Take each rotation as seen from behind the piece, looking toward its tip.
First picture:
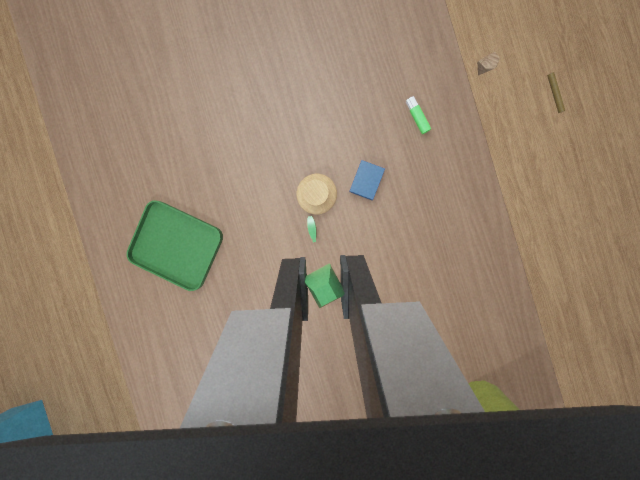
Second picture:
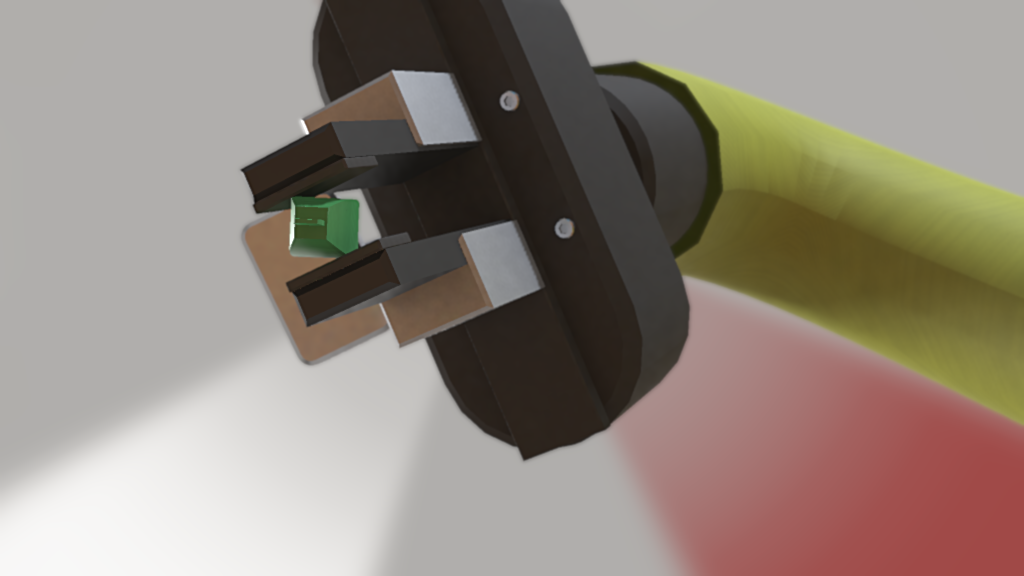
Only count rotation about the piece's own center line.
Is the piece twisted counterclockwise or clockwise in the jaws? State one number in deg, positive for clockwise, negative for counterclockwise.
-26
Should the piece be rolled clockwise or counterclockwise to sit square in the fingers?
Clockwise
